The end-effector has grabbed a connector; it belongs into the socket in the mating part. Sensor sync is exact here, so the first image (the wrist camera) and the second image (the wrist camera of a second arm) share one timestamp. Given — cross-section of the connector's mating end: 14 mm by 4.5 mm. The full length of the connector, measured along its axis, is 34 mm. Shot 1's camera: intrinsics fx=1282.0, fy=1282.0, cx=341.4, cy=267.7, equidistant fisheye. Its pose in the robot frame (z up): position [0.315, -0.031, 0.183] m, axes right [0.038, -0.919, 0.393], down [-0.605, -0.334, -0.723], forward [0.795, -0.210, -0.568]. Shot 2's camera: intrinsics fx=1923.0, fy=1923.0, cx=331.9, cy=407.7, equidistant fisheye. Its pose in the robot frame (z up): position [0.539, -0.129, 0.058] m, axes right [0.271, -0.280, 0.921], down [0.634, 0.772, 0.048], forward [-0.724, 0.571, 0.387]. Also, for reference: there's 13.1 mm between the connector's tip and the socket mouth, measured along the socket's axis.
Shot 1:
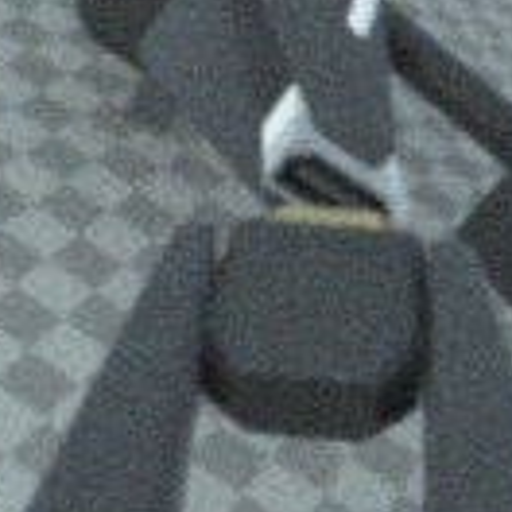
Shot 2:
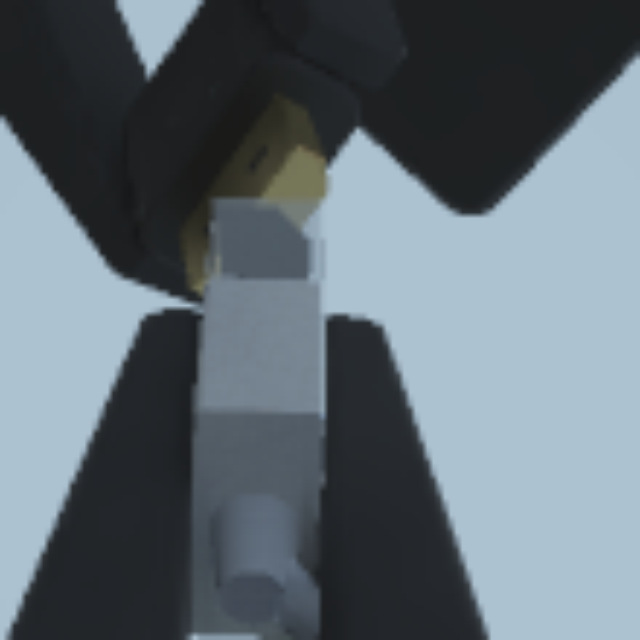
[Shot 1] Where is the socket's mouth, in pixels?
(337, 196)

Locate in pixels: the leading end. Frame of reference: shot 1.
(332, 226)

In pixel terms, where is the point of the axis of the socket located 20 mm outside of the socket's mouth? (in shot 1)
(346, 258)

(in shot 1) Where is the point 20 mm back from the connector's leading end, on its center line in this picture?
(316, 323)

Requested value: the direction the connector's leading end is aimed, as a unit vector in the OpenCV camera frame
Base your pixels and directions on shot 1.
[0.06, -0.48, 0.87]

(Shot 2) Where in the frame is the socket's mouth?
(263, 307)

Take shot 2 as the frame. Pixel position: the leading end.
(267, 231)

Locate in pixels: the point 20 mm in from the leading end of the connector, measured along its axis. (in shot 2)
(231, 115)

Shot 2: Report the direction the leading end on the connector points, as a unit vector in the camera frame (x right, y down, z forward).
[0.18, 0.56, -0.81]

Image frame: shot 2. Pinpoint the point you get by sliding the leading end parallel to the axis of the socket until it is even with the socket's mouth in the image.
(264, 327)

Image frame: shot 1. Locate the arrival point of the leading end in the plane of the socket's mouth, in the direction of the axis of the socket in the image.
(327, 188)

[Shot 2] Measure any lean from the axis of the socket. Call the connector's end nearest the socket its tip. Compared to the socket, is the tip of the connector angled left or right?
Right.

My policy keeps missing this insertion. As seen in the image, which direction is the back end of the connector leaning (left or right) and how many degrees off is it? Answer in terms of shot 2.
Left, 10 degrees

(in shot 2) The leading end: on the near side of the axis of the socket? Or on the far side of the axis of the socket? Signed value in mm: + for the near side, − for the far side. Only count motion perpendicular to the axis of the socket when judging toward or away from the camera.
-2

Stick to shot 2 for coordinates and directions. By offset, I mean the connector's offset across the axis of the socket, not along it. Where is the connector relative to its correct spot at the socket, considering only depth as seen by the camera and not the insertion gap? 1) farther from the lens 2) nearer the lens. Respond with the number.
1

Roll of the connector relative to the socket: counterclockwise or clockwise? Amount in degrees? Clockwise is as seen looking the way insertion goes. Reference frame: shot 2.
32° counterclockwise

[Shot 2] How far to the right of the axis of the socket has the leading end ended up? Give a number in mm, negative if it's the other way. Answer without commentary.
0
